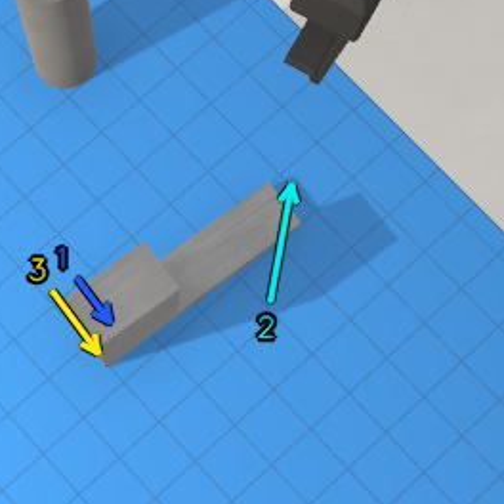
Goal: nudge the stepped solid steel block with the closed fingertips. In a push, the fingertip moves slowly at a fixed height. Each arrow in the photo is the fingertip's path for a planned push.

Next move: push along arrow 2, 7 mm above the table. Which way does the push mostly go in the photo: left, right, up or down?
up

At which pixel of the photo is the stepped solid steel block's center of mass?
(144, 296)

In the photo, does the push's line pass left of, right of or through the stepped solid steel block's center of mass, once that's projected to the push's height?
Right of it

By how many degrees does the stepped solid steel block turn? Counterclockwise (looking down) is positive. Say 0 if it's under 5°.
10
